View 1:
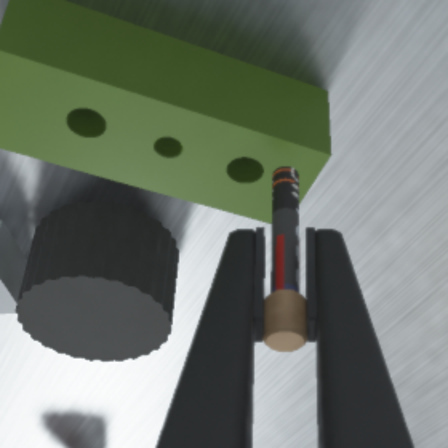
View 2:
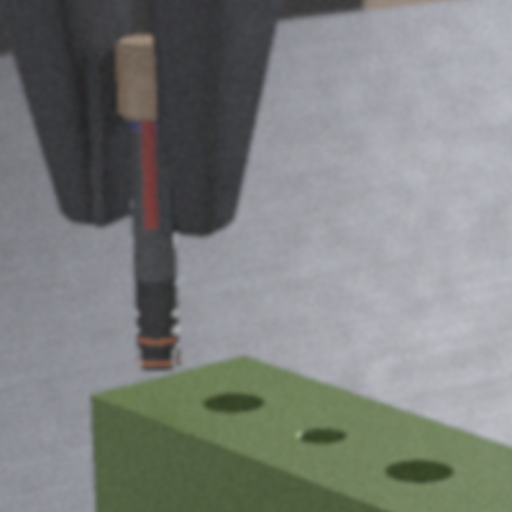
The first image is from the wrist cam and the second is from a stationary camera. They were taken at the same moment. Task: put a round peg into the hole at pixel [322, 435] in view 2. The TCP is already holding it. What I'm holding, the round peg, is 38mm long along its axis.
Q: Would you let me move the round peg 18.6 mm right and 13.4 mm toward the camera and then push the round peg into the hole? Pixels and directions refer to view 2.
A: Yes. It's already straight, so go ahead.
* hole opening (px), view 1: (168, 147)
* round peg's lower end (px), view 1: (285, 175)
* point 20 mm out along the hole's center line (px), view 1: (158, 226)
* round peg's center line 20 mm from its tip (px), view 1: (285, 256)
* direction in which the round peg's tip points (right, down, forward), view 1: [0.00, -0.79, 0.61]
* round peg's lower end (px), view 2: (158, 365)
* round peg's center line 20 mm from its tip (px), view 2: (153, 197)
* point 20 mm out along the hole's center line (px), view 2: (320, 262)
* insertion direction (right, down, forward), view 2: [0.02, 0.95, 0.33]
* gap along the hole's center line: 4.5 mm
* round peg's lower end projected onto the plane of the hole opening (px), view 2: (159, 401)
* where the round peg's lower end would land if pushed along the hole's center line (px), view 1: (285, 159)
